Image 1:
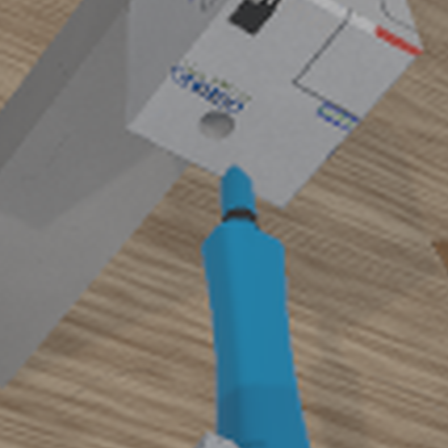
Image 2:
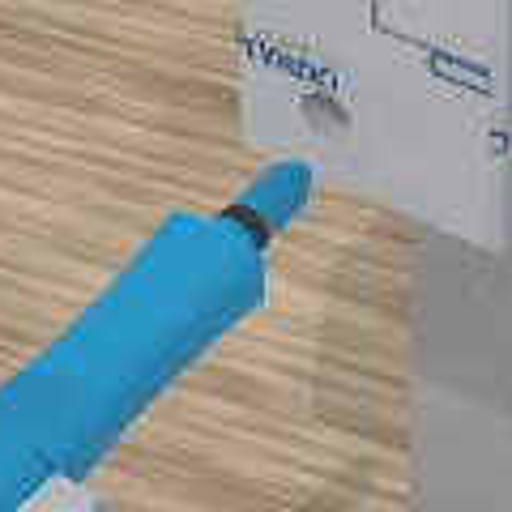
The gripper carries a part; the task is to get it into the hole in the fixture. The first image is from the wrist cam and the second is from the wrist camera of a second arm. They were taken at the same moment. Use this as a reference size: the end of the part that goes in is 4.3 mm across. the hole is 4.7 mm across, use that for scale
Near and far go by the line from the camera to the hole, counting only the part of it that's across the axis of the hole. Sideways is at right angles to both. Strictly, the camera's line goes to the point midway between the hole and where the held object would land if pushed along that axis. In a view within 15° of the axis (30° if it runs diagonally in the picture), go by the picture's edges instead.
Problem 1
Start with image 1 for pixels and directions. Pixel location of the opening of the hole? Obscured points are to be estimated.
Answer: (216, 125)
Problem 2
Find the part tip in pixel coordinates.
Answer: (234, 171)
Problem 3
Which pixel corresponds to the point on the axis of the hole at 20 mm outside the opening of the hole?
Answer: (225, 251)
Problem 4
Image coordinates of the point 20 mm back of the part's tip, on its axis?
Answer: (249, 310)
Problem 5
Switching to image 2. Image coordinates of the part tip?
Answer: (301, 170)
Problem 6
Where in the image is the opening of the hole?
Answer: (325, 116)
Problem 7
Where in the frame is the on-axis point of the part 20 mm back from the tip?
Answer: (153, 320)
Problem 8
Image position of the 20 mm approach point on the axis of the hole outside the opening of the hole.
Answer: (179, 258)
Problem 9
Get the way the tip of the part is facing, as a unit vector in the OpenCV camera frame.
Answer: [0.49, -0.49, 0.72]
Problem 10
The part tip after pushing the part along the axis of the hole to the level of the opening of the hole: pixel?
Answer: (348, 124)
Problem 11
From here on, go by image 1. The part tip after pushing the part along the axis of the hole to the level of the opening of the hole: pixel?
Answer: (231, 131)
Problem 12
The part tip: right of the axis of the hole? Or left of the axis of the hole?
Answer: right
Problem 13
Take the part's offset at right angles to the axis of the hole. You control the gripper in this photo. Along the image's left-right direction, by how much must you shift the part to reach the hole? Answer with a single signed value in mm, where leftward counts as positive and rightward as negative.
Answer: +1.9 mm
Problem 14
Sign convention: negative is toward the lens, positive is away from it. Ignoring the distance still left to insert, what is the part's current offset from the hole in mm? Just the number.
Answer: 1.2
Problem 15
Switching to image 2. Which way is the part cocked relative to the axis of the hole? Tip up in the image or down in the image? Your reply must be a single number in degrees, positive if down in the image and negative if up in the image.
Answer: 0
